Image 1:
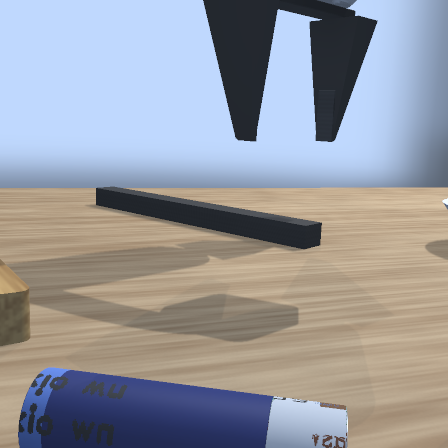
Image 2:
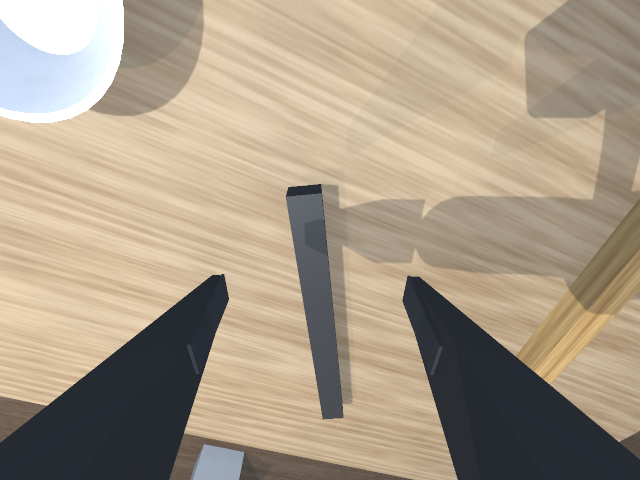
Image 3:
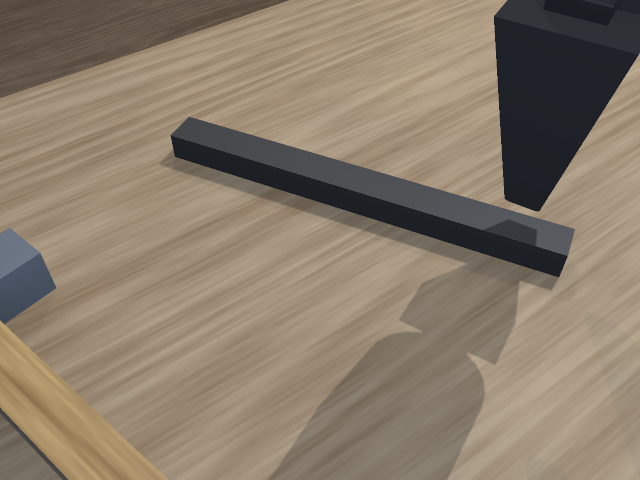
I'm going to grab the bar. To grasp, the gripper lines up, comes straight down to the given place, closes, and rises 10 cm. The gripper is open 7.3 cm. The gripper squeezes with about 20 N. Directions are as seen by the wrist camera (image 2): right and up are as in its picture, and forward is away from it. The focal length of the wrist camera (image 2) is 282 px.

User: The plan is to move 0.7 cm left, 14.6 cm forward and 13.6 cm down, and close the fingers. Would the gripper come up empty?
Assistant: No

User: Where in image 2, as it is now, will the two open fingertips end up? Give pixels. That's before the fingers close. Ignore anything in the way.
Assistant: [271, 407] and [349, 407]

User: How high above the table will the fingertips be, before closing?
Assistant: 0.9 cm

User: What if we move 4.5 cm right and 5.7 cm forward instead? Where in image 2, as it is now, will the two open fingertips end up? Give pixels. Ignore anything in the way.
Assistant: [331, 271] and [450, 272]

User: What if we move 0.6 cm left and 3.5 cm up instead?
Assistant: [211, 200] and [388, 202]

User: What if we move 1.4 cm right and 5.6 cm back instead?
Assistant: [205, 330] and [546, 332]

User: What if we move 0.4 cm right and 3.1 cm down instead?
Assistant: [237, 362] and [414, 363]

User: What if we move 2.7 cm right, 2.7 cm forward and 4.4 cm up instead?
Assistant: [297, 189] and [441, 191]

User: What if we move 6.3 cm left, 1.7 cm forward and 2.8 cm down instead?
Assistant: [105, 339] and [260, 340]

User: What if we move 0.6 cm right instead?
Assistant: [242, 286] and [420, 288]
